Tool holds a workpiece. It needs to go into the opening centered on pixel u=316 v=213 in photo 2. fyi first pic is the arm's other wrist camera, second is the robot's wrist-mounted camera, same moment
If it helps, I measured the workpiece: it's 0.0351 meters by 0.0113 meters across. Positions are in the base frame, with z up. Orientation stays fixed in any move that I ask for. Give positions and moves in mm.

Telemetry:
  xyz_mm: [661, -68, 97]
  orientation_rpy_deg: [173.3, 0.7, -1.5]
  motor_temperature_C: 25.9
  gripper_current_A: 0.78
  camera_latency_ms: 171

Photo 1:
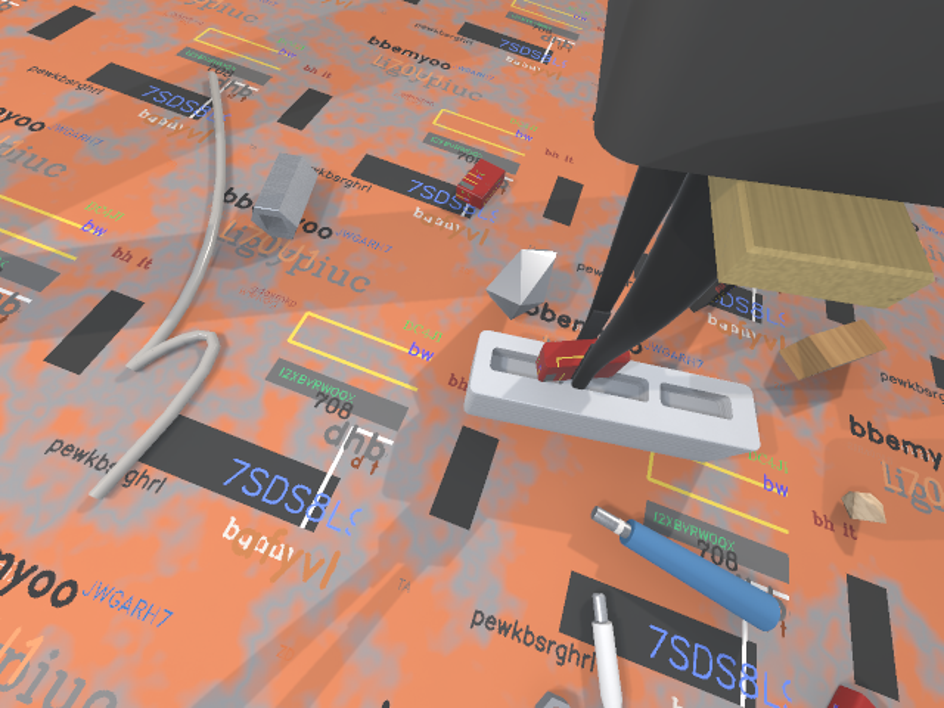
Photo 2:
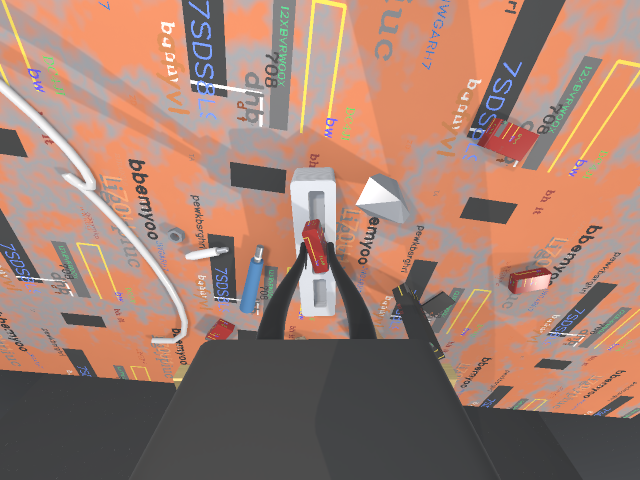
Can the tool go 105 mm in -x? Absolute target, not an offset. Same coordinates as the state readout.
[556, -68, 97]
